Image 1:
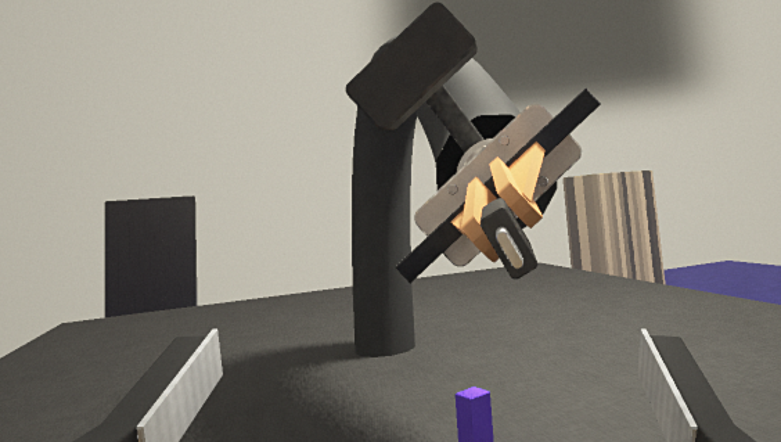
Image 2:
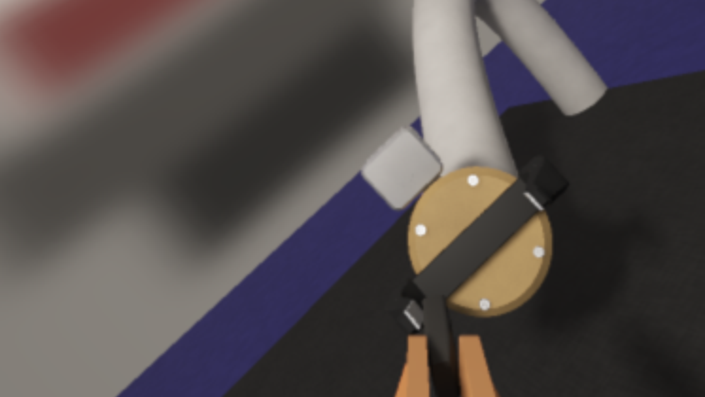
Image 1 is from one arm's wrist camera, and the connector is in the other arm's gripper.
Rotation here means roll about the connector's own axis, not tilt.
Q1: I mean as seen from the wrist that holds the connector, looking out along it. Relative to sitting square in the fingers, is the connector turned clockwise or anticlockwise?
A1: Anticlockwise
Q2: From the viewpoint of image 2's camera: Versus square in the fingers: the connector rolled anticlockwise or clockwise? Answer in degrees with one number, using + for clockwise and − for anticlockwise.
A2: -12.4
